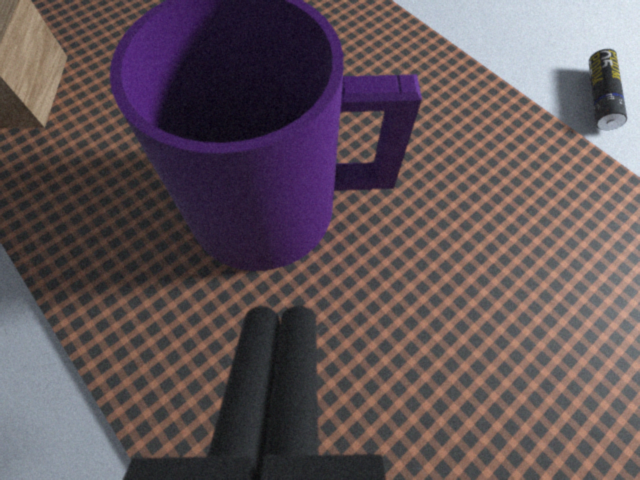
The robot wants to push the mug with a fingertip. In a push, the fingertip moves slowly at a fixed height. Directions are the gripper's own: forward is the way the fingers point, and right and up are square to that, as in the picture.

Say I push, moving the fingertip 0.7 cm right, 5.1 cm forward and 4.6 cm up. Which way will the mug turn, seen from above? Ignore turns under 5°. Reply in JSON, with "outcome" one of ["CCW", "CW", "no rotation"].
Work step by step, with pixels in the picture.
The push goes from (280, 327) to (304, 144).
In the picture, it goes mostly up.
The center of mass is at (265, 156). Projected to the push's height, it's at (259, 123).
The push's line passes right of the center of mass.
Pushing up, right of the center of mass, turns it counterclockwise.
Answer: {"outcome": "CCW"}
